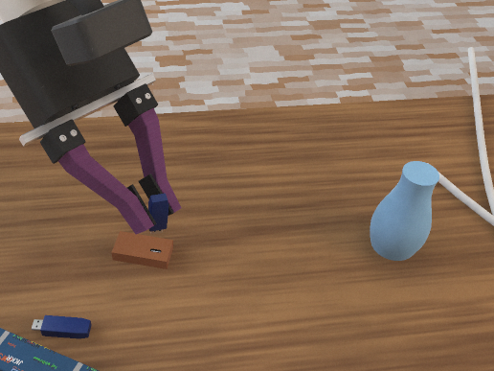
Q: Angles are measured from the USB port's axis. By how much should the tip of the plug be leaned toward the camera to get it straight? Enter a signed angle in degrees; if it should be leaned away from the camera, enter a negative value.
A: 5.1°

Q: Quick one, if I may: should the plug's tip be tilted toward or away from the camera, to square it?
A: Toward

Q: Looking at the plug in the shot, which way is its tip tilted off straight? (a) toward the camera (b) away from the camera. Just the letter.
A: b

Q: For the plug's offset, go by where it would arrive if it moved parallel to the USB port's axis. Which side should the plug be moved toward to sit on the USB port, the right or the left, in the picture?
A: left

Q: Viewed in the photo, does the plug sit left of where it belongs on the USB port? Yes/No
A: No

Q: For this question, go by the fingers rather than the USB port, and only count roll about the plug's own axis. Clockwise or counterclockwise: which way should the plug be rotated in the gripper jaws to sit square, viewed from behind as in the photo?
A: Counterclockwise

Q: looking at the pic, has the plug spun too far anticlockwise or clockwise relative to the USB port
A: anticlockwise

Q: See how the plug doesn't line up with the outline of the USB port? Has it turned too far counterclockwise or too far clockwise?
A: counterclockwise

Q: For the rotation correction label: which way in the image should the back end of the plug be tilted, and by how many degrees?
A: Left, 3.9°

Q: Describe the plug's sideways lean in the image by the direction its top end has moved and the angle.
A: Right, 3.9°

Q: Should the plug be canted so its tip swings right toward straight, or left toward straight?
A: Right
